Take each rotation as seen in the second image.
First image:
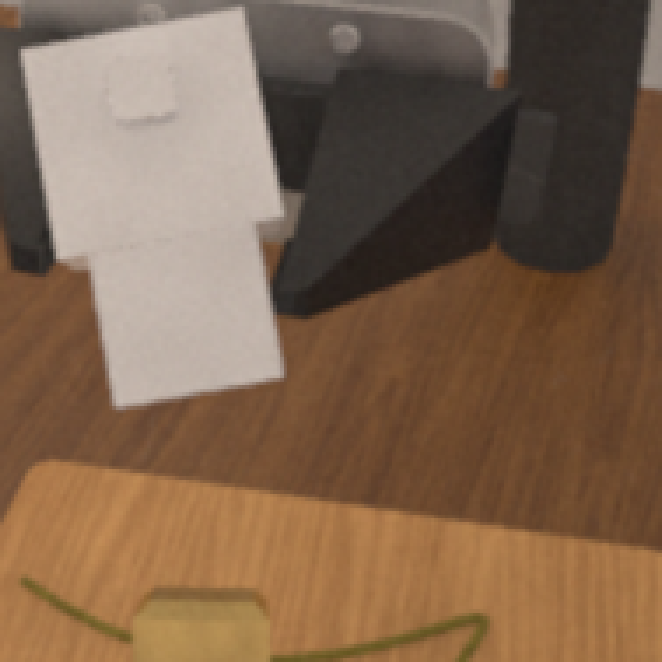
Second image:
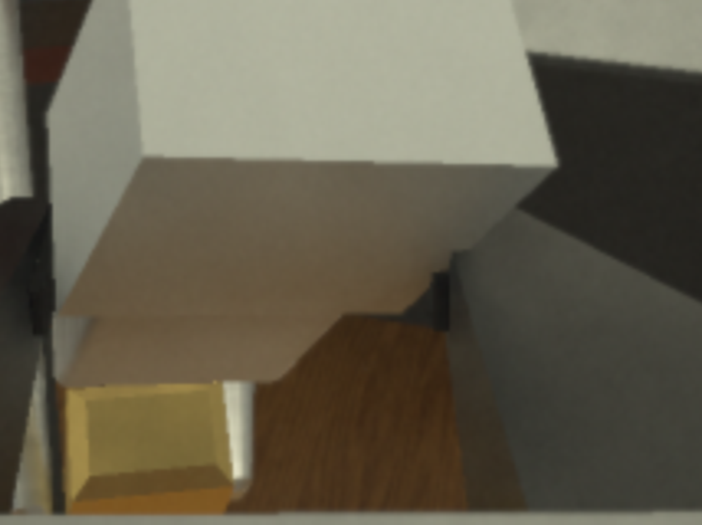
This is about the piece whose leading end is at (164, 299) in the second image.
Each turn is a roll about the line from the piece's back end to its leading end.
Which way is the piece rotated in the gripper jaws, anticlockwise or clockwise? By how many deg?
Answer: Anticlockwise, 7.7°

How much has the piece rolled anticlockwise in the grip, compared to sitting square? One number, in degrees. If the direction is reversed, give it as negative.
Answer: 7.7
